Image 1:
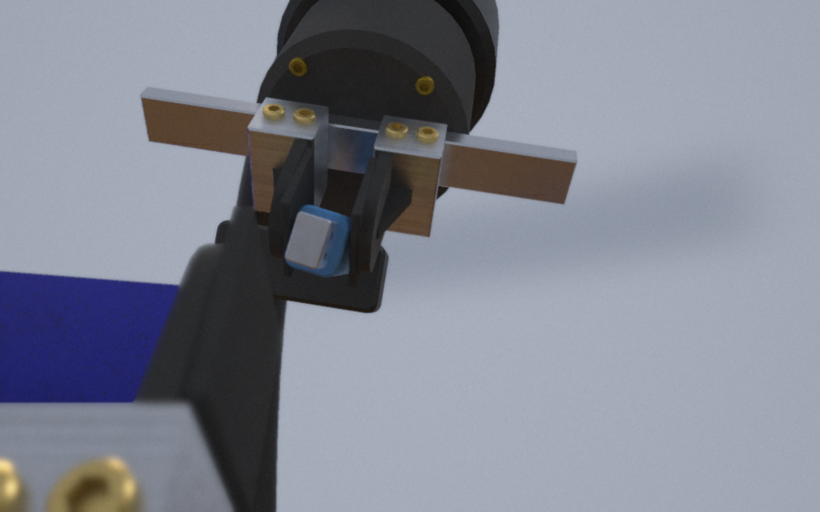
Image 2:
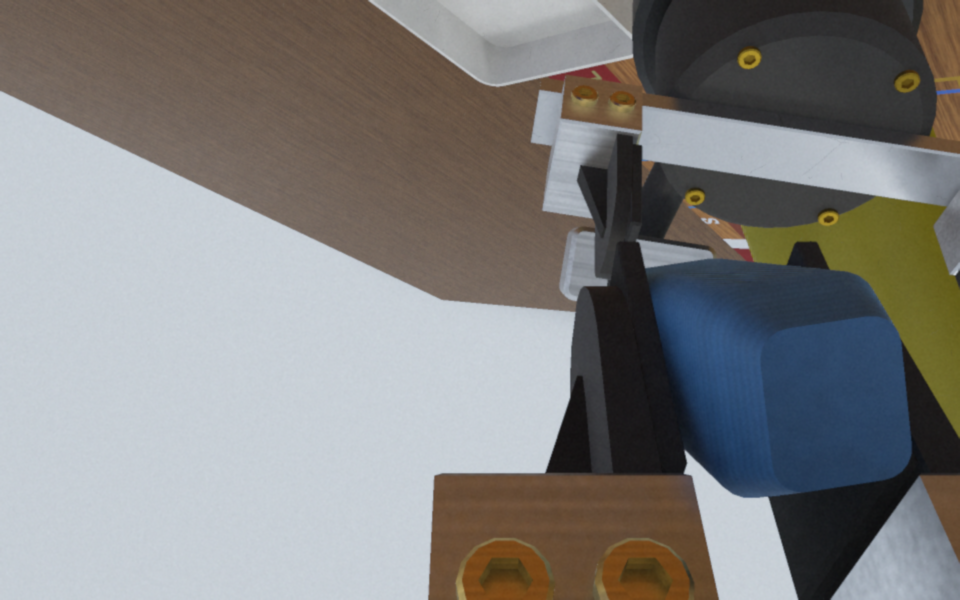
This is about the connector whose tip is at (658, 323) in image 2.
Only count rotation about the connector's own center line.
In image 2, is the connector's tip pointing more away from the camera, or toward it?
Away
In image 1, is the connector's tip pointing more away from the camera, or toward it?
Toward
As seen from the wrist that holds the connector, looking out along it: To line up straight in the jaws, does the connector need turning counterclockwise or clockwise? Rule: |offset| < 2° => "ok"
Clockwise
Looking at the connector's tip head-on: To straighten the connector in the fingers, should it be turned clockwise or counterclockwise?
Counterclockwise
